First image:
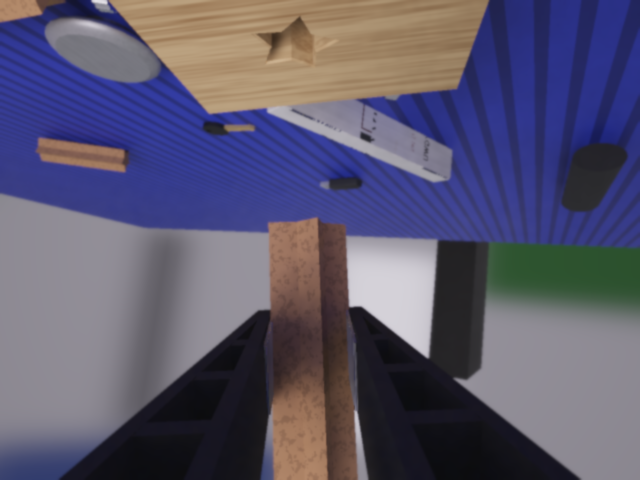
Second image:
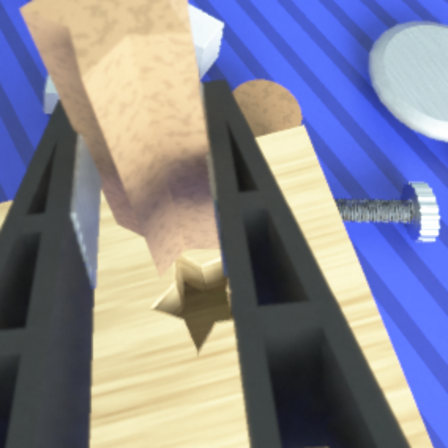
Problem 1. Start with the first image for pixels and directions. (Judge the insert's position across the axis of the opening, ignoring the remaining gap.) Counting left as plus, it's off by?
-1 mm
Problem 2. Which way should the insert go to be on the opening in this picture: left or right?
left
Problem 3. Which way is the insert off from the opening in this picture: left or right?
right
